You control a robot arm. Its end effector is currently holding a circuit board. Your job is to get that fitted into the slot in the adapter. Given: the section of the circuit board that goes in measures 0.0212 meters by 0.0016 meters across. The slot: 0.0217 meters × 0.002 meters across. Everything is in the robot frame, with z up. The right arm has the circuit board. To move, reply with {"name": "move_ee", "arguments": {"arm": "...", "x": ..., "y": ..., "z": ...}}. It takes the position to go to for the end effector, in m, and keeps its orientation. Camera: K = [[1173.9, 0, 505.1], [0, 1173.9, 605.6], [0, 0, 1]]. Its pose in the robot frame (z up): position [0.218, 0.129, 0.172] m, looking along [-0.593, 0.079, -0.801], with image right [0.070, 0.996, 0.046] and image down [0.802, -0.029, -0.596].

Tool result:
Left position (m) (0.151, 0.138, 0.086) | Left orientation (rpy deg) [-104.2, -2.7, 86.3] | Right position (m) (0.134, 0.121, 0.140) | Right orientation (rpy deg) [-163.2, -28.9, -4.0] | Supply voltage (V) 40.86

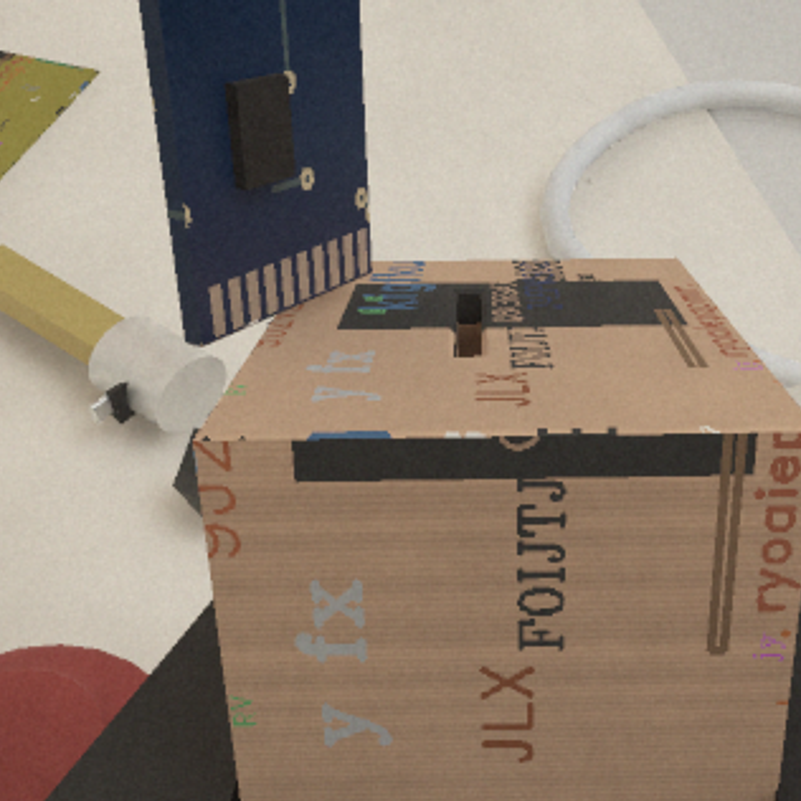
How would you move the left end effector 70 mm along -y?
{"name": "move_ee", "arguments": {"arm": "left", "x": 0.151, "y": 0.068, "z": 0.086}}

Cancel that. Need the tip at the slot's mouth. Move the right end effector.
{"name": "move_ee", "arguments": {"arm": "right", "x": 0.136, "y": 0.135, "z": 0.140}}

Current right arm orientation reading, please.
[-163.2, -28.9, -4.0]
